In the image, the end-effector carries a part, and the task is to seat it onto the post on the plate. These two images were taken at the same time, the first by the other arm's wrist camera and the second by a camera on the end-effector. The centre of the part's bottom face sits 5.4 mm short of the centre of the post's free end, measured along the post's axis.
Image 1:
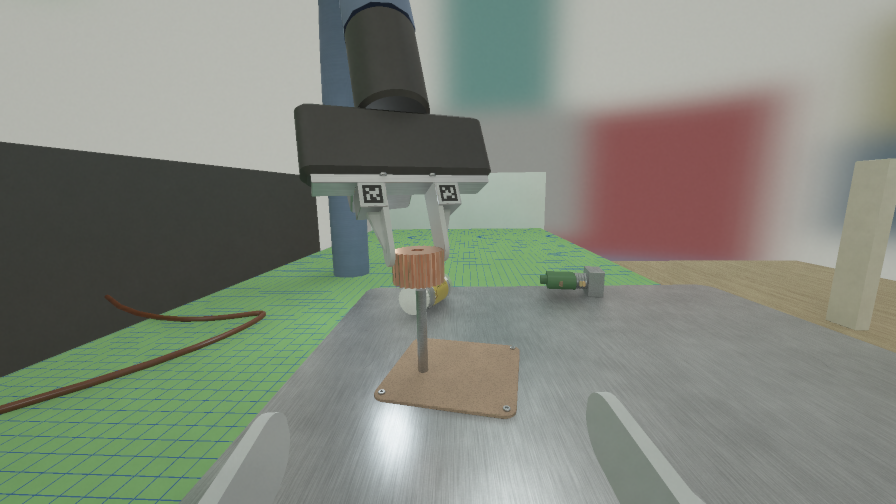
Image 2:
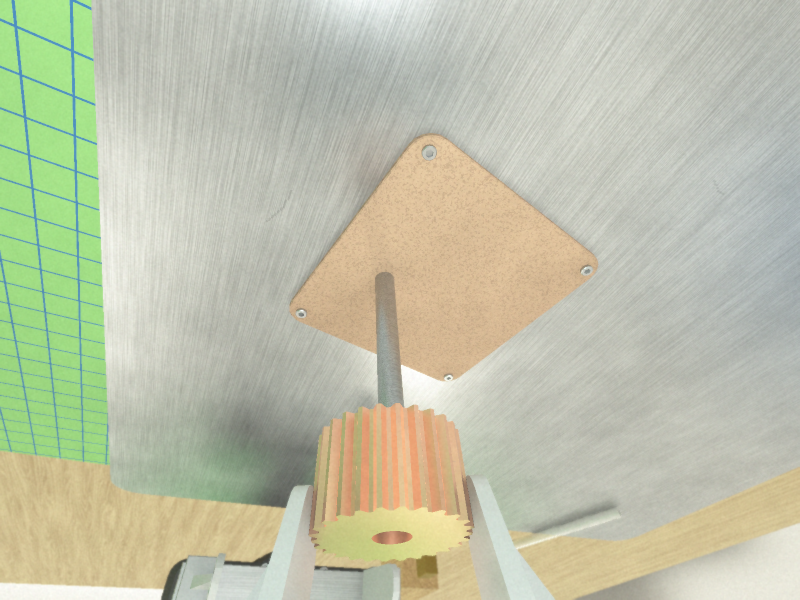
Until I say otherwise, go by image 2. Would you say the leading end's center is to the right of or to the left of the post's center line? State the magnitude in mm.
Left, 0.9 mm
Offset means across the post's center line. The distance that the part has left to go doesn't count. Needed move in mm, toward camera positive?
-0.9 mm
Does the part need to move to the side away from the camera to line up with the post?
Yes
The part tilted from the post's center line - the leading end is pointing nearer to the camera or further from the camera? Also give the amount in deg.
0 degrees
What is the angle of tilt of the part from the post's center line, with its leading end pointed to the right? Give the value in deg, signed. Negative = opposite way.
1
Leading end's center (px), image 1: (418, 281)
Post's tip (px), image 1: (420, 289)
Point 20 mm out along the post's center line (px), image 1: (420, 260)
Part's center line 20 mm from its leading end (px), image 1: (417, 251)
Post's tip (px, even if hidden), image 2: (391, 423)
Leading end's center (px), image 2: (389, 441)
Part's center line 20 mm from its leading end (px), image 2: (392, 531)
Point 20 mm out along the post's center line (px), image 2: (396, 504)
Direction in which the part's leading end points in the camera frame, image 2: [-0.05, -0.68, 0.73]
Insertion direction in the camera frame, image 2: [-0.06, -0.68, 0.73]
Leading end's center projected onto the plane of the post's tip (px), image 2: (388, 421)
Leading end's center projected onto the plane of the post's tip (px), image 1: (419, 289)
